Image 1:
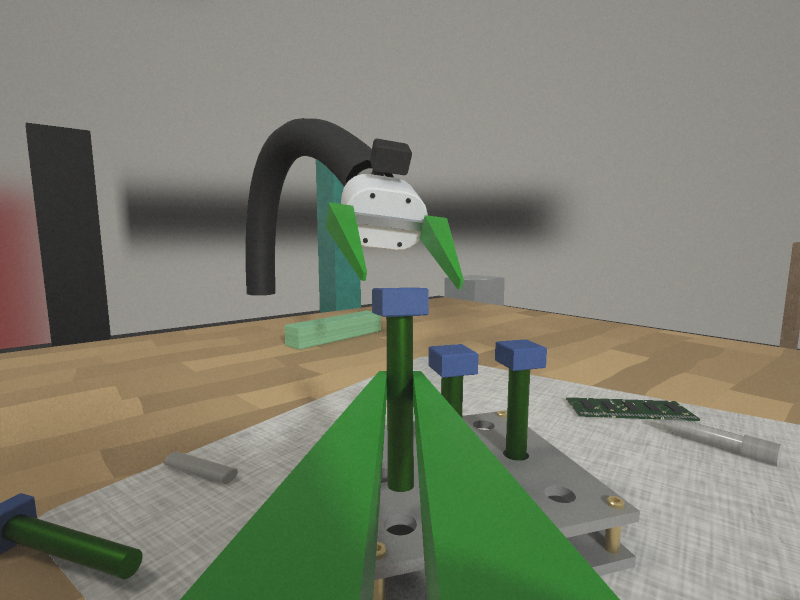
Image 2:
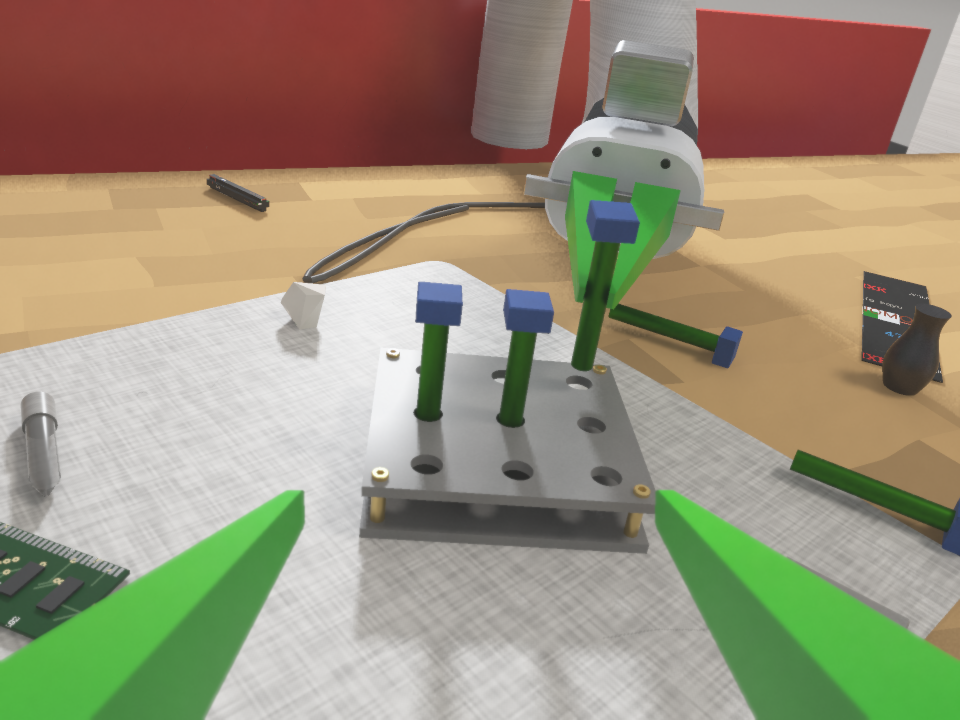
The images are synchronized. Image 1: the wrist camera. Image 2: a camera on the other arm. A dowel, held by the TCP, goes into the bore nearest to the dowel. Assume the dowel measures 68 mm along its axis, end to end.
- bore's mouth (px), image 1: (400, 524)
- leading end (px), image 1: (400, 485)
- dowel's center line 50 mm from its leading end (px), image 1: (399, 340)
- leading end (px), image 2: (581, 364)
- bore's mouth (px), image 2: (579, 382)
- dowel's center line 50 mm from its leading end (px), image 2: (605, 254)
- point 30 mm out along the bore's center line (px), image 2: (592, 317)
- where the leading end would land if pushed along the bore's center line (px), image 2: (577, 387)
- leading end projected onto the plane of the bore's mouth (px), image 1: (400, 515)
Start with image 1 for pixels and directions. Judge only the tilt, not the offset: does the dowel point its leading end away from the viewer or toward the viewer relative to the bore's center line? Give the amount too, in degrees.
toward, 6.2 deg
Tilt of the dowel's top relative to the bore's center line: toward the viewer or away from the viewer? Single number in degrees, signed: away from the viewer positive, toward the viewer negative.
6.2
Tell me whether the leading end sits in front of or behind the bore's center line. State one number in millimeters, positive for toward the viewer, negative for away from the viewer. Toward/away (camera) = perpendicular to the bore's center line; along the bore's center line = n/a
-4.7
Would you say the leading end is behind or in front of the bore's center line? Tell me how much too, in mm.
behind, 4.7 mm
